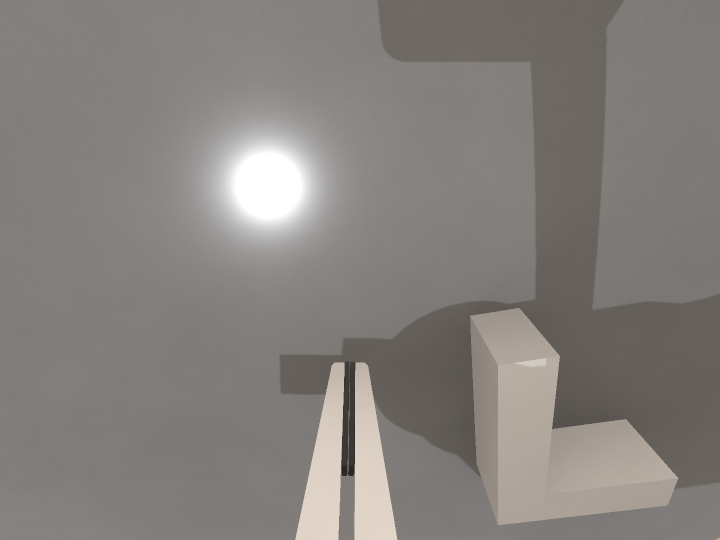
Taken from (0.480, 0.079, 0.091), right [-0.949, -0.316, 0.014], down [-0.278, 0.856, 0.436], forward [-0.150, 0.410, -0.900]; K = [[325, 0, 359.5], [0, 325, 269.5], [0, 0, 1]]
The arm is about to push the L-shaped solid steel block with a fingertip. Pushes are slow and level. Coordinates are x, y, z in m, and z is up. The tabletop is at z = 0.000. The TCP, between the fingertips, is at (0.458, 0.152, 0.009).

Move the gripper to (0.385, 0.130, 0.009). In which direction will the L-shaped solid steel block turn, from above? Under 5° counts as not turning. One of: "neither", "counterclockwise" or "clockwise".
clockwise
